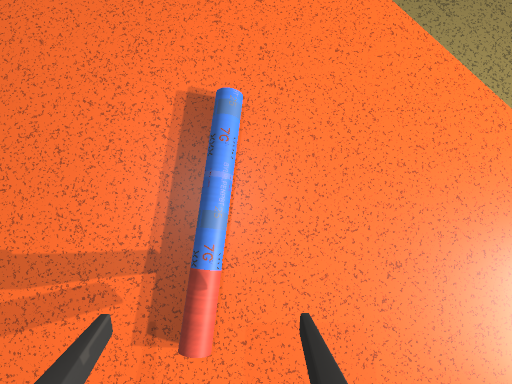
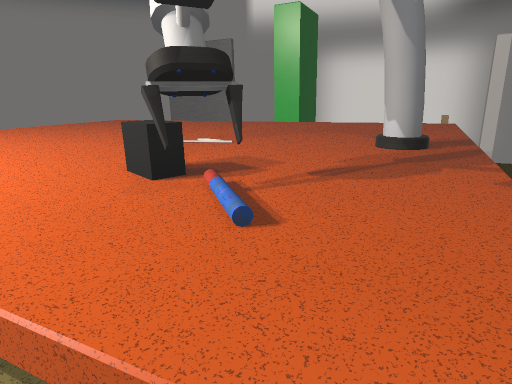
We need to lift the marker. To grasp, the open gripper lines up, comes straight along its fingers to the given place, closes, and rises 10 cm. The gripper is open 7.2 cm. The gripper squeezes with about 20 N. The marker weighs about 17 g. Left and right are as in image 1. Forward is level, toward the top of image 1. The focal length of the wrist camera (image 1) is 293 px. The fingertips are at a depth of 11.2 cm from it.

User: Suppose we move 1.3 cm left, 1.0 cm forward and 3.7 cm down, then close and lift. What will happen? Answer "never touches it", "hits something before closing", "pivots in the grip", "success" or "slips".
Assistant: success

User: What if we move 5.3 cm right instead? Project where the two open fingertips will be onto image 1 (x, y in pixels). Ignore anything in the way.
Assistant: (250, 321) and (433, 320)

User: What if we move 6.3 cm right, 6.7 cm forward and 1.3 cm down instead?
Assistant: (272, 164) and (420, 165)

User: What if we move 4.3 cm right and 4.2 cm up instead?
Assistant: (212, 361) and (498, 358)

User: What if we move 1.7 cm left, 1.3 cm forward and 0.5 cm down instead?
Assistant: (77, 284) and (255, 284)

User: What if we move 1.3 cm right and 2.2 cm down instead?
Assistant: (162, 311) and (319, 310)

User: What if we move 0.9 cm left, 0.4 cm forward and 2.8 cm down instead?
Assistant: (120, 300) and (271, 300)
